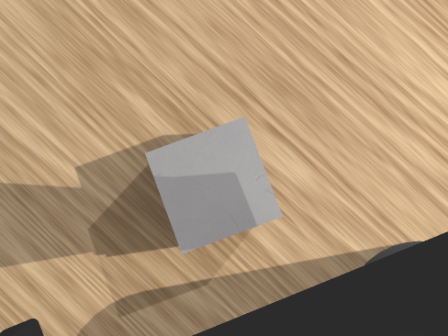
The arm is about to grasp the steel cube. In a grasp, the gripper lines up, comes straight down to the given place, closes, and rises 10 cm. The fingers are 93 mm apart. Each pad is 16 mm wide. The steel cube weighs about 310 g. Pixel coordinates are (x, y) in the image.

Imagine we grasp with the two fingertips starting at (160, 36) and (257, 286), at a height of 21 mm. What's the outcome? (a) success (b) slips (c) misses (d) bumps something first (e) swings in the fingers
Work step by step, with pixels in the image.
Way in: clear.
The fingers overlap it by 13 mm from their tips.
Width at the pads: 33 mm
Once gripped, the pads press on it head-on.
Weight: about 310 g
Center of mass: (209, 187), 2 mm horizontally from the middle of where it's gripped
The pads can hold that.
Answer: a
